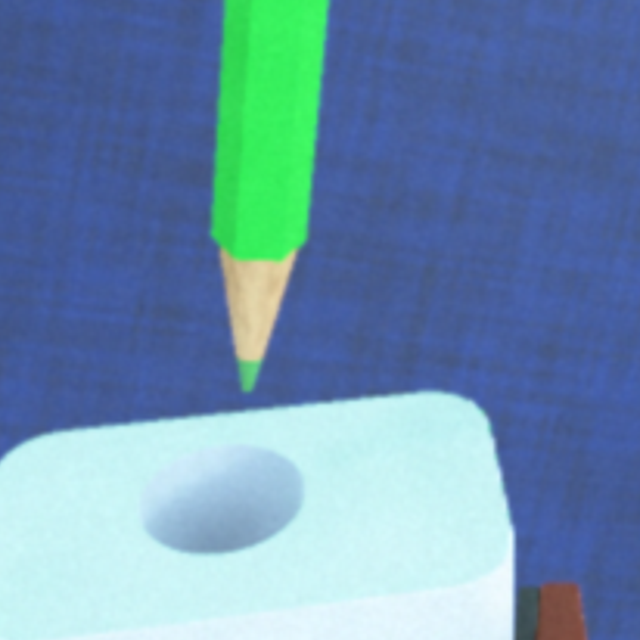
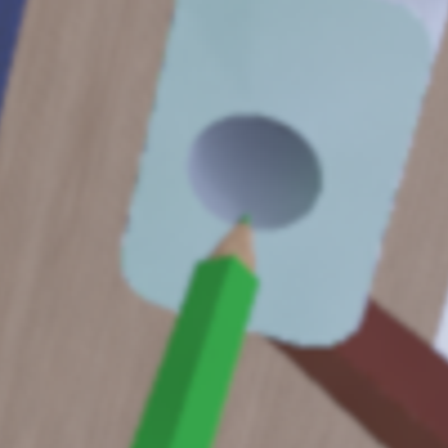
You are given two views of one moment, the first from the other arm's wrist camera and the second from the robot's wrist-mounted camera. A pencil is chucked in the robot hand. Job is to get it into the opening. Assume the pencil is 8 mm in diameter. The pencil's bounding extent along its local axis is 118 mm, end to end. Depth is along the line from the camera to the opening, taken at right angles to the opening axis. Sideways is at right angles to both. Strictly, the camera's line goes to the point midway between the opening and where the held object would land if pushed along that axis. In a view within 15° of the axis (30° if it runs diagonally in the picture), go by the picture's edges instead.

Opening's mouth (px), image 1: (222, 497)
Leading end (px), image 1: (247, 388)
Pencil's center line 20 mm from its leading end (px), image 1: (260, 210)
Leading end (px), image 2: (246, 216)
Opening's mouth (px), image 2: (254, 173)
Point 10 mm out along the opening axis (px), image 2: (236, 219)
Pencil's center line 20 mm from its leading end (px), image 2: (219, 300)
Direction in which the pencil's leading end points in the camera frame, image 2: [-0.01, -0.36, 0.93]
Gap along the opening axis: 13.9 mm
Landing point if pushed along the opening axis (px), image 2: (271, 151)
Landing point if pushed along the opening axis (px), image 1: (259, 501)

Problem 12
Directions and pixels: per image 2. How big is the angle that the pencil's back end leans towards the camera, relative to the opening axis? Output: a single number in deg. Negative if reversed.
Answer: 8

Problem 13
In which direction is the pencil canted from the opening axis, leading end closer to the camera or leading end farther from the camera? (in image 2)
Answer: Farther

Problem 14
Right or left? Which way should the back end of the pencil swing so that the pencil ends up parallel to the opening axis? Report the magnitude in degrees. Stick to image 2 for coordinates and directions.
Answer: 1 deg left

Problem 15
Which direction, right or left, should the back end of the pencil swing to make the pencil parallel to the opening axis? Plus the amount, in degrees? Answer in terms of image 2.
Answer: 1 deg left

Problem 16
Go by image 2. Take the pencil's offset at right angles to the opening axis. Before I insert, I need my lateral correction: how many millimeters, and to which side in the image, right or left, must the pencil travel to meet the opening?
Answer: 0.9 mm, left

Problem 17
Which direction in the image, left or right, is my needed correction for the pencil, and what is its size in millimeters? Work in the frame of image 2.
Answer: Left, 0.9 mm

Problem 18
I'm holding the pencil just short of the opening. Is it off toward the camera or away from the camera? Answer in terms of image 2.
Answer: It's off toward the camera.

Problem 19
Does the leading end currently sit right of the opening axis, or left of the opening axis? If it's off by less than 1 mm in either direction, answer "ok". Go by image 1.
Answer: Right

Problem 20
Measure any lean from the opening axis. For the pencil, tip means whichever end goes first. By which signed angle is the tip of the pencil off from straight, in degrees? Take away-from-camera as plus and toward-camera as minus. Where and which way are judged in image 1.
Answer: +3°

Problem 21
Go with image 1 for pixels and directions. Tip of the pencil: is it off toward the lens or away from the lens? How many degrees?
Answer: Away from the lens, 3°
